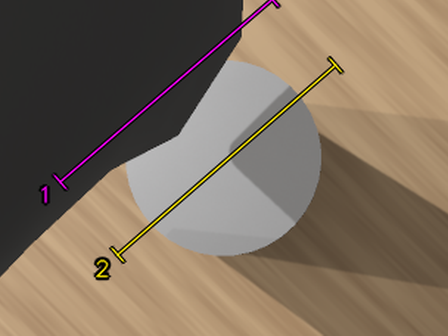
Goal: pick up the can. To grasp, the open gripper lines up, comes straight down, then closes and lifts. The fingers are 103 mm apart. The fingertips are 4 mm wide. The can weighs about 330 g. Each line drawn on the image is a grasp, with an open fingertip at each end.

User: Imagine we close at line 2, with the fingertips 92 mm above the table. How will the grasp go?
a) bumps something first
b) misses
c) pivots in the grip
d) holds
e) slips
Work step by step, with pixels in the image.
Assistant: Open fingertips: (117, 254) and (335, 65)
Way in: clear.
The fingers overlap it by 30 mm from their tips.
Width at the pads: 65 mm
Once gripped, the pads press on it head-on.
Weight: about 330 g
Center of mass: (230, 165), 1 mm horizontally from the middle of where it's gripped
The pads can hold that.
Answer: d
